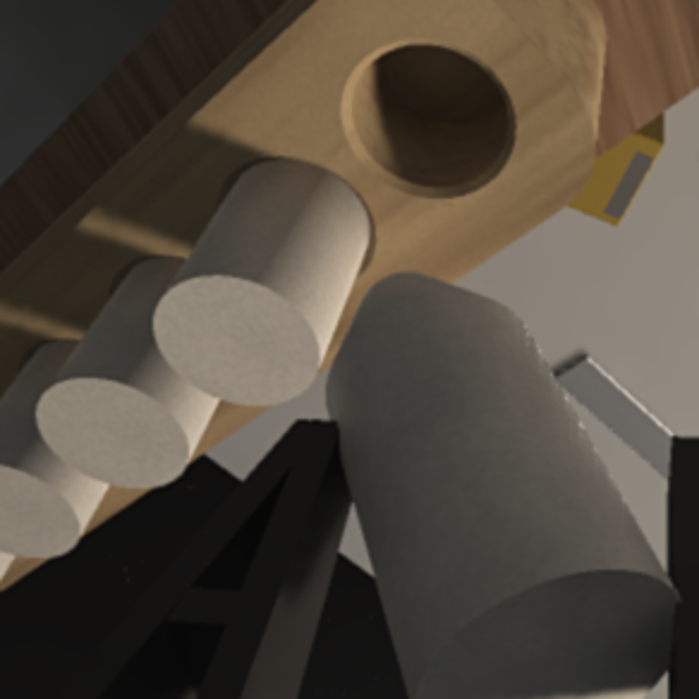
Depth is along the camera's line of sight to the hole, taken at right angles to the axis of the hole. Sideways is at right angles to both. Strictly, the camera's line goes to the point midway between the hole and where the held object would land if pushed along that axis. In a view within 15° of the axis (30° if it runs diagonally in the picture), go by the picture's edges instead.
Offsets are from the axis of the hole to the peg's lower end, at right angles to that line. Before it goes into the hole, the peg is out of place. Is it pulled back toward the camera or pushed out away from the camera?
Pushed out
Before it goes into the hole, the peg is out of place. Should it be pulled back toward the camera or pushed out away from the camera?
Pulled back
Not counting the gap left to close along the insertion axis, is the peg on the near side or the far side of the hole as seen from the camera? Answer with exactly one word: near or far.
far
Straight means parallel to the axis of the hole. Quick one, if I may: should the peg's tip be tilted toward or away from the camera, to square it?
Toward
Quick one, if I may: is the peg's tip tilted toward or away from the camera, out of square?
Away
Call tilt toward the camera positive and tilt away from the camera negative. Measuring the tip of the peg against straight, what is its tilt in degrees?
-10°
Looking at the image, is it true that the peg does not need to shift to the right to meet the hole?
Yes
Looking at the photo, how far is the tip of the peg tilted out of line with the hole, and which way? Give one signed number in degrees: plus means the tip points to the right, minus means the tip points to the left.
-23°
